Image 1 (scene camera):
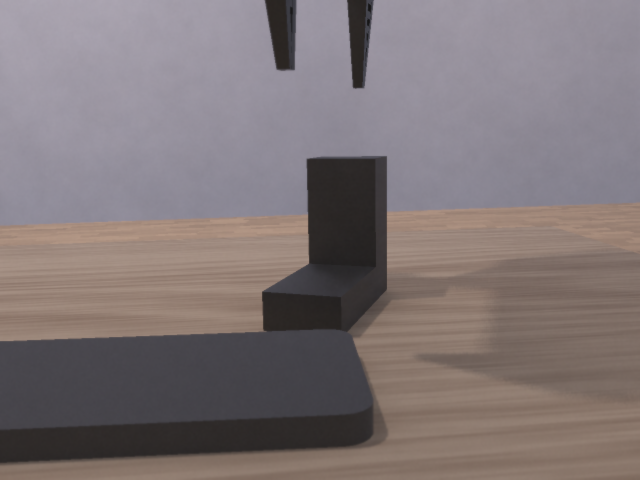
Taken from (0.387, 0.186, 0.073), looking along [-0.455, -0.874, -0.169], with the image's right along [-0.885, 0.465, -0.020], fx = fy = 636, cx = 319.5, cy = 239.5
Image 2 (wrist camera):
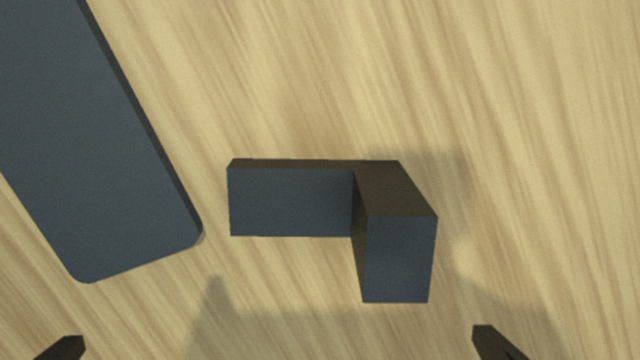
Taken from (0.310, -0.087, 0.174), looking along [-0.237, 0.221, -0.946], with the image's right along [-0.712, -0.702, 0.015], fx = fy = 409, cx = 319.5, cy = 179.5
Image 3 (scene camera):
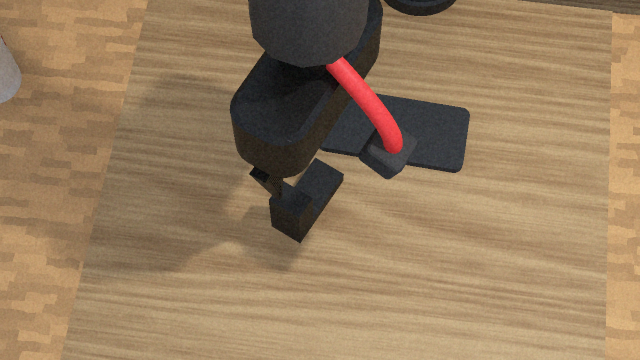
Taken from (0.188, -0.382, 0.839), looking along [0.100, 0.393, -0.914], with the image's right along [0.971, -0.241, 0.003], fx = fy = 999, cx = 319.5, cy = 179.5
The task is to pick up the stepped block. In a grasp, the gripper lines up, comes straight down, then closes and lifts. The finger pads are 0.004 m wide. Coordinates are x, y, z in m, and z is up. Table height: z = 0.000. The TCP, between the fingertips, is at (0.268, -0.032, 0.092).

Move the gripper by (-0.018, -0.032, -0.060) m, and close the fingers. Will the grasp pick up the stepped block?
Yes.

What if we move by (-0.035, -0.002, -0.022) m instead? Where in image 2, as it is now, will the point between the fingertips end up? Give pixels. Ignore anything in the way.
(369, 348)

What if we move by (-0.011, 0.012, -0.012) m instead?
(283, 355)

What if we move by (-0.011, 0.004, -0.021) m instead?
(302, 318)

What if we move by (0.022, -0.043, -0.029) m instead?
(336, 125)

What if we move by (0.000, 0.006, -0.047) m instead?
(278, 255)

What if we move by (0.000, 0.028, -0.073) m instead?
(248, 257)
